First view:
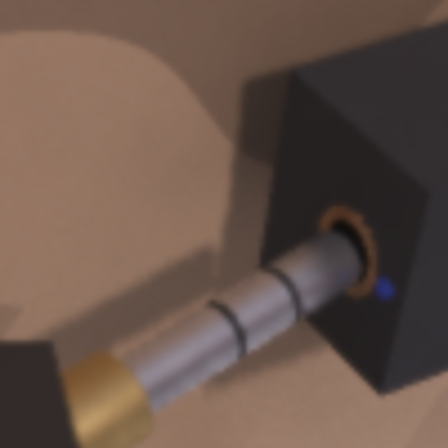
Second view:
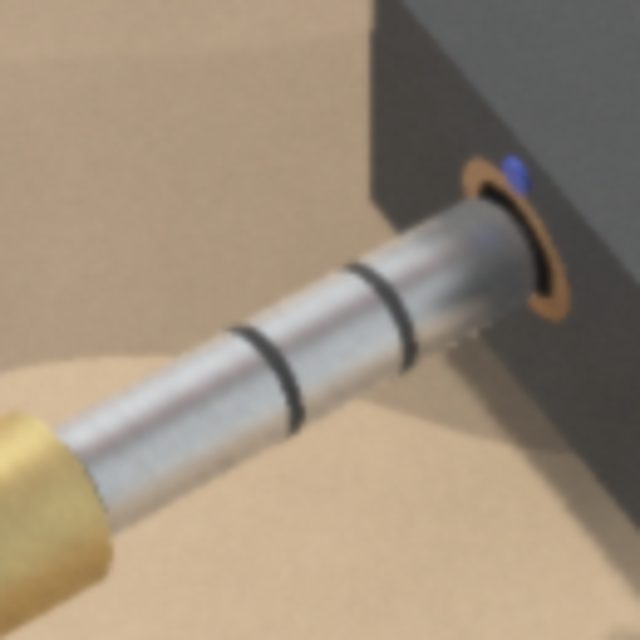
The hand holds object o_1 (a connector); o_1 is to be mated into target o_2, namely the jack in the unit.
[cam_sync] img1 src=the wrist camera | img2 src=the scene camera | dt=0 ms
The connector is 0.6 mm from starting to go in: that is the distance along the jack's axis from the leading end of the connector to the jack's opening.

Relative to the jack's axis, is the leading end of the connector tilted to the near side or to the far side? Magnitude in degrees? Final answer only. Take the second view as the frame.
11° to the far side

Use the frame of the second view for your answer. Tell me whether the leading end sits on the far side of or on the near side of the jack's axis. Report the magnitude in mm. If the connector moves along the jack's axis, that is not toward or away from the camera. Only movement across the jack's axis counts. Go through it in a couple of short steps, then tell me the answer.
The second view: leading end at (508, 244), jack at (516, 239)
The first view: leading end at (343, 254), jack at (347, 251)
Let g be the gap along the axis, d the offset away from the second view's camera, and s the offset downward in the second view
s ≈ 0.0 mm
In the second view it looks 0.5 mm out along the axis: 0.94 g + 0.33 d = 0.5
In the first view it looks 0.1 mm across the axis (down is positive): -0.96 d + 0.28 s = 0.1
Solving: g = 0.6 mm, d = -0.1 mm
So: 0.1 mm to the near side
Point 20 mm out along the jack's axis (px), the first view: (180, 310)
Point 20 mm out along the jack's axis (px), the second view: (197, 422)
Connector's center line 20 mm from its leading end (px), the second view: (211, 410)
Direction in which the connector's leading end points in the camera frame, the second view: [0.76, -0.41, 0.51]
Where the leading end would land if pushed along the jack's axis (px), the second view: (517, 239)
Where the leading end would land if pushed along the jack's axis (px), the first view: (348, 253)

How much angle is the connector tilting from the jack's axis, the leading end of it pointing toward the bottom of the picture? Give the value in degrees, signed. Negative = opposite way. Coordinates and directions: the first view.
-11

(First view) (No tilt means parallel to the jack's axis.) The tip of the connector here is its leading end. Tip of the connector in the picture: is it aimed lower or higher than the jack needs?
higher
